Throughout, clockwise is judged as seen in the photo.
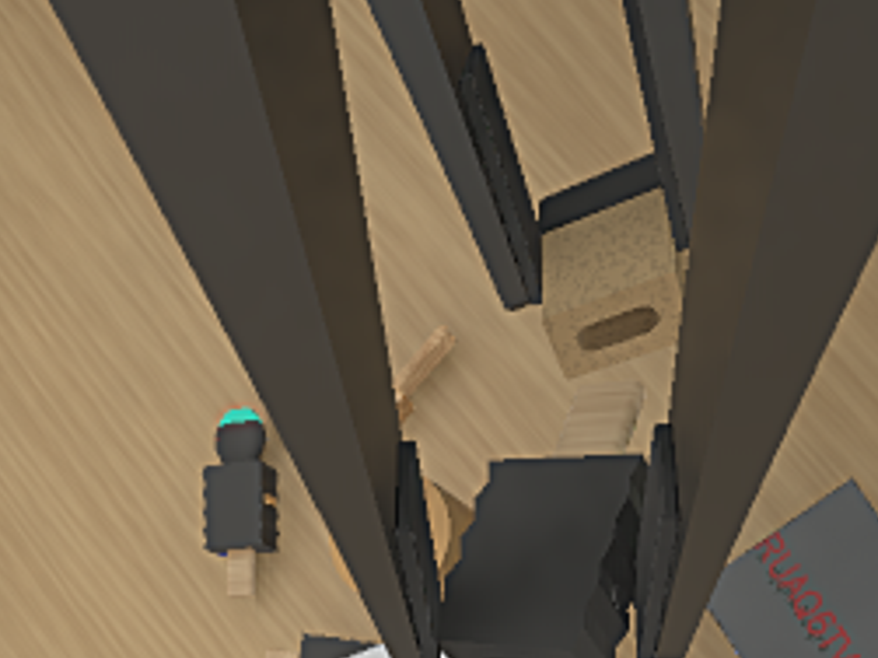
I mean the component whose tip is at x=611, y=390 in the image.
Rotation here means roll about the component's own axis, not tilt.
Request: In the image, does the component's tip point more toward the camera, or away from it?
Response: Away

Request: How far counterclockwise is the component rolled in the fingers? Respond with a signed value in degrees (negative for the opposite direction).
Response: 24

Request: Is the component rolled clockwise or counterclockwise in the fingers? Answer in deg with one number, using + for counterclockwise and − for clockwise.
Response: 24
